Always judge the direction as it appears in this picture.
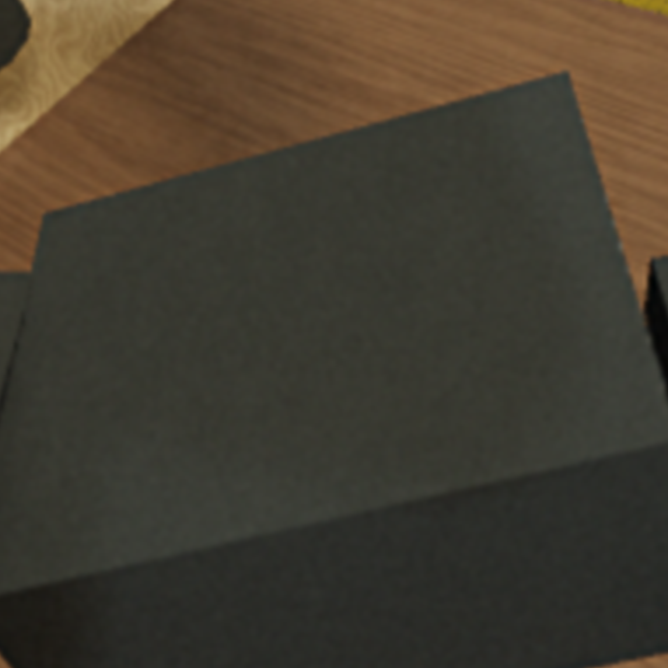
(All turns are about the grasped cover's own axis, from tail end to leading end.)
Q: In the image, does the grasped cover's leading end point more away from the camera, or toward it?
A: Away
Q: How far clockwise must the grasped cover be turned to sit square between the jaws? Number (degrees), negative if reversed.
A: +17
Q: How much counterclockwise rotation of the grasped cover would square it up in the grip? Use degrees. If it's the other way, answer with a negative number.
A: -17
